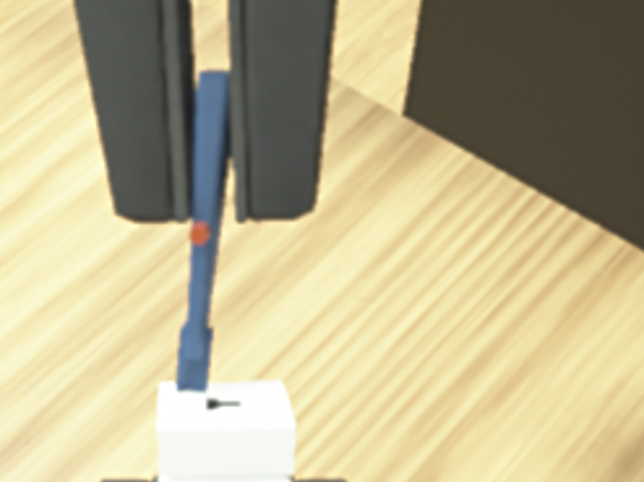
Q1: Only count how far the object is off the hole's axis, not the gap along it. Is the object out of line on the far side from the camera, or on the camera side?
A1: On the far side from the camera, 3.8 mm.
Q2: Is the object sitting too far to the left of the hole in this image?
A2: Yes
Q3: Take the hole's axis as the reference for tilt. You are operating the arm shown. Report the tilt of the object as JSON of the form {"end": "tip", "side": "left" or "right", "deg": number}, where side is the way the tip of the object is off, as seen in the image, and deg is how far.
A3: {"end": "tip", "side": "left", "deg": 6}
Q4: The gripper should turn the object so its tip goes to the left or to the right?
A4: So the tip goes to the right.
